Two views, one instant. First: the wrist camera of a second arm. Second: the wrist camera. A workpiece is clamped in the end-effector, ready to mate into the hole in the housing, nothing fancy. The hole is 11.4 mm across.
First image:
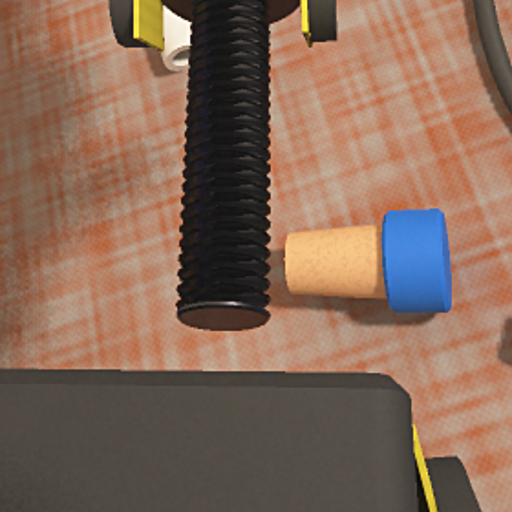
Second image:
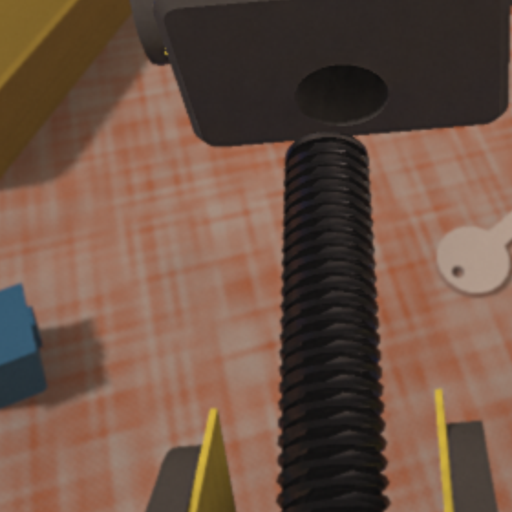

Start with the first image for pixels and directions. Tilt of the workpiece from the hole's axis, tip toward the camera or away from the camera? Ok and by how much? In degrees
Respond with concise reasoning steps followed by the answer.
Tip at x=222, y=320
30 mm back along its center line: x=229, y=62
If it were straight, that would be at x=233, y=60
The difference has a component of 2.6 px away from the camera
At about 3.96 px/mm, that's 2.6 / 3.96 = 0.7 mm
Its back end leans asin(0.7 / 30) = 1° that way, so its tip points toward the camera
Answer: 1 degree toward

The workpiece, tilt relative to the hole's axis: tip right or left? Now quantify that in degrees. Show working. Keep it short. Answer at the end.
Tip at x=222, y=320
30 mm back along its center line: x=229, y=62
If it were straight, that would be at x=233, y=60
The difference has a component of 3.9 px left
At about 8.32 px/mm, that's 3.9 / 8.32 = 0.5 mm
Its back end leans asin(0.5 / 30) = 1° that way, so its tip points right
Answer: 1 degree right

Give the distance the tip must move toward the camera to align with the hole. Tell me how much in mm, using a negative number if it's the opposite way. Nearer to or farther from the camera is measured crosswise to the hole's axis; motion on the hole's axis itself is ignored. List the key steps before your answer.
The first image: tip at x=222, y=320, hole at x=198, y=405
The second image: tip at x=326, y=155, hole at x=342, y=96
Let g be the gap along the axis, d the offset away from the first image's camera, and s the offset to the right in the first image
s ≈ 2.0 mm
In the first image it looks 8.0 mm out along the axis: 0.99 g - 0.15 d = 8.0
In the second image it looks 6.7 mm out along the axis: 0.77 g + 0.62 d + 0.16 s = 6.7
Solving: g = 8.1 mm, d = 0.2 mm
Answer: 0.2
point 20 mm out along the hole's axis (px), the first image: x=209, y=205
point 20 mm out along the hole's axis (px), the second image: x=343, y=243
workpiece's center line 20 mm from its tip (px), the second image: x=329, y=323
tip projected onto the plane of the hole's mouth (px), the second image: x=326, y=100
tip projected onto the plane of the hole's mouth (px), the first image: x=219, y=406

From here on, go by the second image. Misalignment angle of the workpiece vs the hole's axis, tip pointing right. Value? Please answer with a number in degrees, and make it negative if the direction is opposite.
-1
